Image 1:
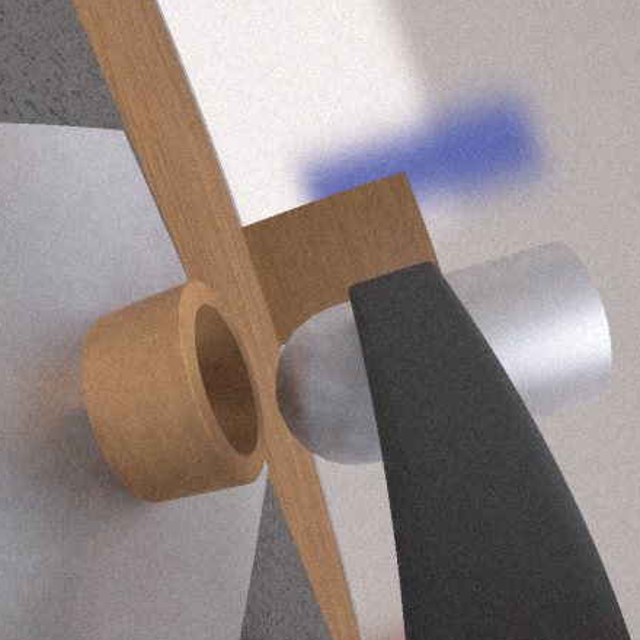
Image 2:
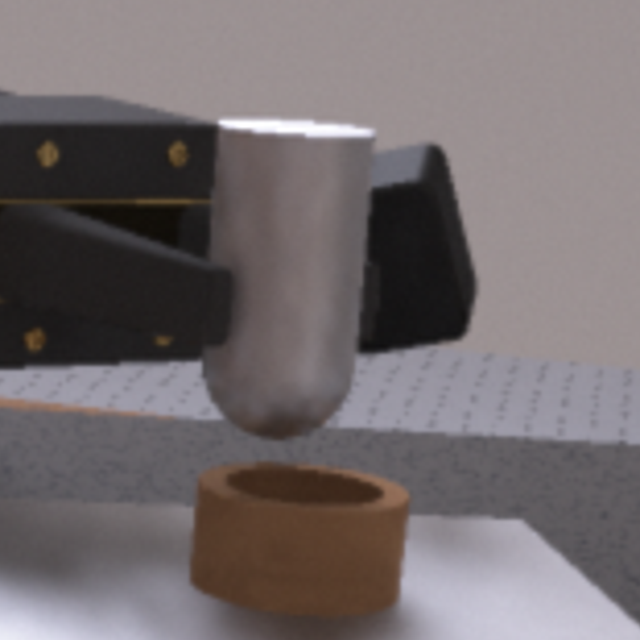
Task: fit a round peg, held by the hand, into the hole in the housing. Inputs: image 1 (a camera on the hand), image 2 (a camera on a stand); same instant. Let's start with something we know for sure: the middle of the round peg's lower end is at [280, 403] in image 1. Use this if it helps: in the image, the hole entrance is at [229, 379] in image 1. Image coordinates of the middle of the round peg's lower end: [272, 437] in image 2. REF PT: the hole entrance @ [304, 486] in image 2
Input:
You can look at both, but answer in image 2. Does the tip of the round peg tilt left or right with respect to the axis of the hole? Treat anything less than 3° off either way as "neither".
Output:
neither

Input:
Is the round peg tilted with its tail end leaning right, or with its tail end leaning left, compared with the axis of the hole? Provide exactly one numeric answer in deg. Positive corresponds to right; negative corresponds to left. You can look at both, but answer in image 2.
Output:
-1

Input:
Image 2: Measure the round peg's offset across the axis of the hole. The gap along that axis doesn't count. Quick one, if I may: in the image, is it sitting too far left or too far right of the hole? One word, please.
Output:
left

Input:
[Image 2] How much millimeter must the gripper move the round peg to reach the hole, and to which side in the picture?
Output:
7.4 mm to the right
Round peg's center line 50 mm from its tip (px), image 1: [519, 337]
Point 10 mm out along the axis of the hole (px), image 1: [274, 365]
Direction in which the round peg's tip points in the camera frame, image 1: [-0.90, 0.26, 0.36]
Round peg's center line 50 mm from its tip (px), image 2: [291, 191]
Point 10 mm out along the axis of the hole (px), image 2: [308, 438]
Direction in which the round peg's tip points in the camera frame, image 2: [-0.06, 0.96, 0.28]
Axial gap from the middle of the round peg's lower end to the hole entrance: 0.0092 m
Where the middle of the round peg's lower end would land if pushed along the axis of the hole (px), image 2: [268, 480]
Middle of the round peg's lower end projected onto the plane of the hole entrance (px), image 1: [238, 415]

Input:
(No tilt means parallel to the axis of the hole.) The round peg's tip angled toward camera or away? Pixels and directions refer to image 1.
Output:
away

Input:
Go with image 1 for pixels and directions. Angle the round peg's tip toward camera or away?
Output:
toward

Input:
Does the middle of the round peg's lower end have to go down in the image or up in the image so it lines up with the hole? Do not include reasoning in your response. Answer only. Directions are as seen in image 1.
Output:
Up

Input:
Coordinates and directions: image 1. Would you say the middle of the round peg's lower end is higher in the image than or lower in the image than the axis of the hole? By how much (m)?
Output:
Lower, 0.0077 m
